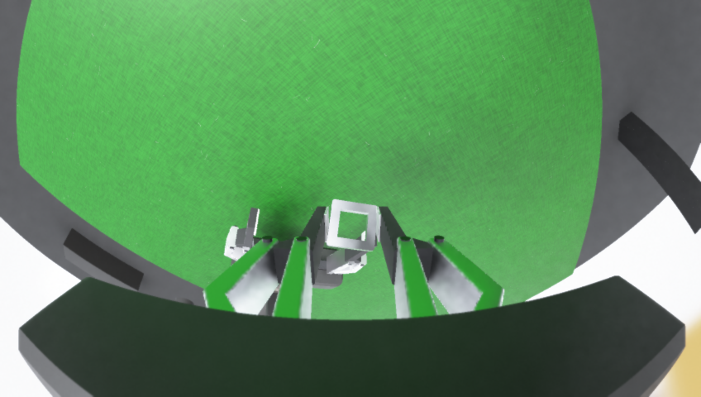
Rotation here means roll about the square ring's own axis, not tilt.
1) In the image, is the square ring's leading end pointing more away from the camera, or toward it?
Away
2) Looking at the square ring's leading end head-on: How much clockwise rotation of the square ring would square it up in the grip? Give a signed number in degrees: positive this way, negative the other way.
6
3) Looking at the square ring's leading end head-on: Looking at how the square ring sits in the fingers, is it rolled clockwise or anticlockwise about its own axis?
Anticlockwise
